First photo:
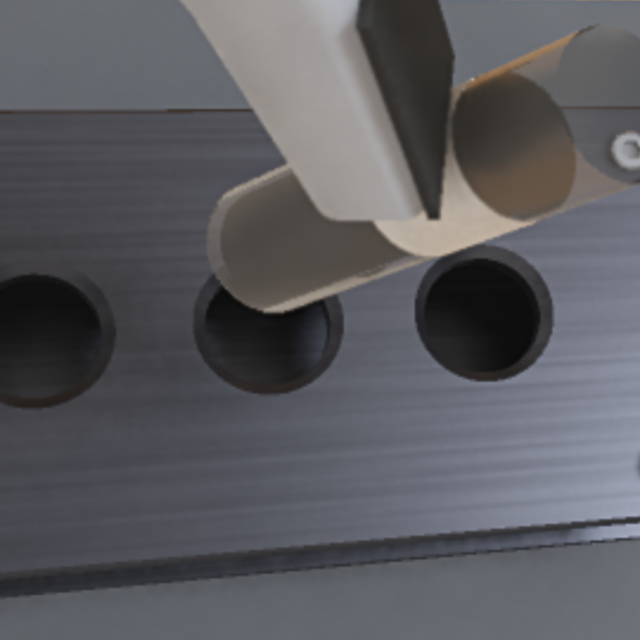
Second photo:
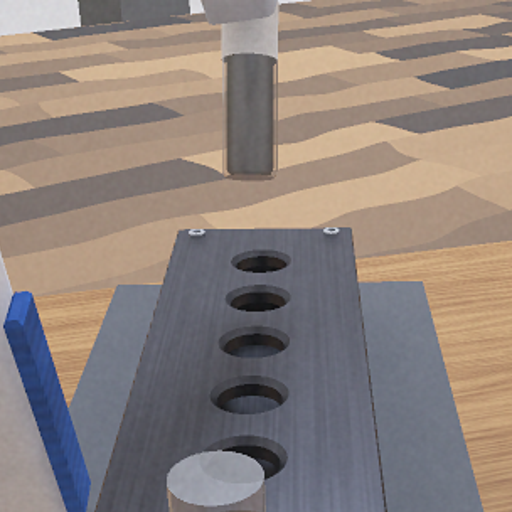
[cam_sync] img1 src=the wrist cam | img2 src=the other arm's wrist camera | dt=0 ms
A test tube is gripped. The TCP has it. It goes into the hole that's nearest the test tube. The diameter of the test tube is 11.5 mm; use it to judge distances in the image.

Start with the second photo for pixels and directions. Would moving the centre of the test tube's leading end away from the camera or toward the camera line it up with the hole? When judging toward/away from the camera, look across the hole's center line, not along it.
Away

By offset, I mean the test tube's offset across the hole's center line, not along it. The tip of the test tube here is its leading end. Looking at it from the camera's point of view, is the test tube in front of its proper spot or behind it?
front

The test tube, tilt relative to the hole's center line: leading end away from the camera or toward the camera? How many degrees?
Toward, 25 deg

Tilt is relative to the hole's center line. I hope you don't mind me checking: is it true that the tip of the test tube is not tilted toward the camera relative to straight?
No

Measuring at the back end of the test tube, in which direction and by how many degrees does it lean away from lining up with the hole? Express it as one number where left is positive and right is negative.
-3°

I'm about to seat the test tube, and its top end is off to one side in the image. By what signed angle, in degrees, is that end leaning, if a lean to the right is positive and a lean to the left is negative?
3°
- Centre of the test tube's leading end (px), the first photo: (261, 249)
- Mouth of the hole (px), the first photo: (269, 322)
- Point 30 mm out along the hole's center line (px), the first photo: (304, 250)
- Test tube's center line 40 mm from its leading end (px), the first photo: (552, 131)
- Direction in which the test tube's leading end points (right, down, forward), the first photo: [-0.71, 0.20, 0.67]
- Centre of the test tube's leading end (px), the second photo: (249, 177)
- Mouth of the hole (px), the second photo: (258, 297)
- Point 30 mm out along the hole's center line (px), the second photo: (252, 167)
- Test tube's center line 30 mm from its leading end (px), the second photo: (250, 29)
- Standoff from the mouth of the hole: 28.8 mm
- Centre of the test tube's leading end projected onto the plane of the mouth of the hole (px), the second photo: (255, 304)
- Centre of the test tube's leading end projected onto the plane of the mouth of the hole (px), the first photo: (233, 319)
